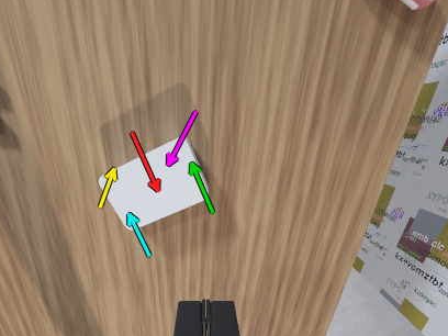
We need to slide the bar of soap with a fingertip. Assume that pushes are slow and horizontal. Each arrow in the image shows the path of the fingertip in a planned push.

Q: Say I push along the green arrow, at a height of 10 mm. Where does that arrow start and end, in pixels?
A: From [212, 211] to [191, 163]

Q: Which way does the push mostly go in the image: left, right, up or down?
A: up

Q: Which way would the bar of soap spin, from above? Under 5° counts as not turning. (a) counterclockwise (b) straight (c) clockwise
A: a
